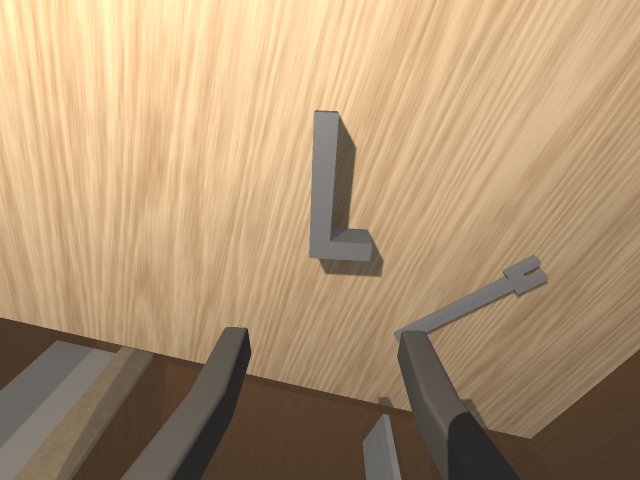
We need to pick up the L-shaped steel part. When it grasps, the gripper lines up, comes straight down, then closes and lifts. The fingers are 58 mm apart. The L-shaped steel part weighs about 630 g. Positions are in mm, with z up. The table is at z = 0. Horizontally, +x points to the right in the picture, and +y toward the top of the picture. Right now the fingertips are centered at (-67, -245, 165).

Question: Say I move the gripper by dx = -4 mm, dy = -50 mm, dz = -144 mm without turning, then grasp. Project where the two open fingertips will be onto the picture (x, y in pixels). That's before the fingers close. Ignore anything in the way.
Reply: (289, 259) and (351, 260)

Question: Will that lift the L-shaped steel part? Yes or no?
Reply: No
